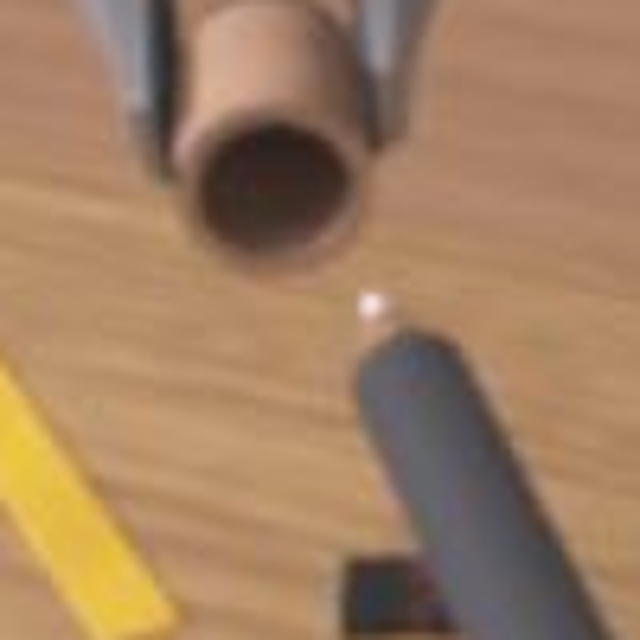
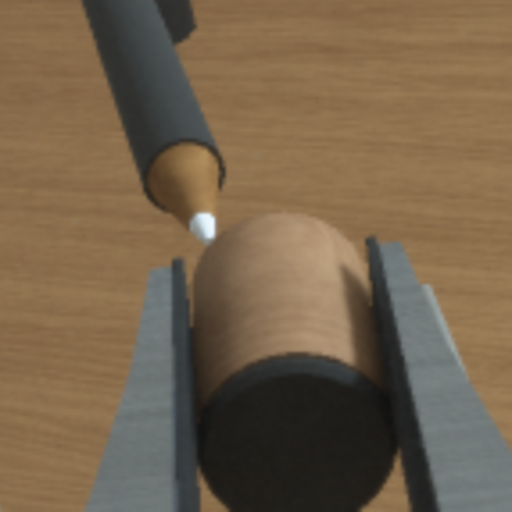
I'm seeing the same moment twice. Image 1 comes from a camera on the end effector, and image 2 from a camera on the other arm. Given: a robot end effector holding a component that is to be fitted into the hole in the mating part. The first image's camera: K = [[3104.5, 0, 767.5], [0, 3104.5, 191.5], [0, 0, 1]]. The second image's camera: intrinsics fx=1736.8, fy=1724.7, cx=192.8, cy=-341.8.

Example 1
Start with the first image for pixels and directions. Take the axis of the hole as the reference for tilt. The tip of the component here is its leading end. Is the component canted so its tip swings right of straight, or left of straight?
Left

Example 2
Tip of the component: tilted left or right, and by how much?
Left by 10°

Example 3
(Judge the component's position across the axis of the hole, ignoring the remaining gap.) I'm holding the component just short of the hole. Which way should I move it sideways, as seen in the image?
Left.

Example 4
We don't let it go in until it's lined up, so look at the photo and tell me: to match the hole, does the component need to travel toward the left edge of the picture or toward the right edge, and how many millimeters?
Toward the left edge, 7.6 mm

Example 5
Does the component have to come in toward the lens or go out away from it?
in
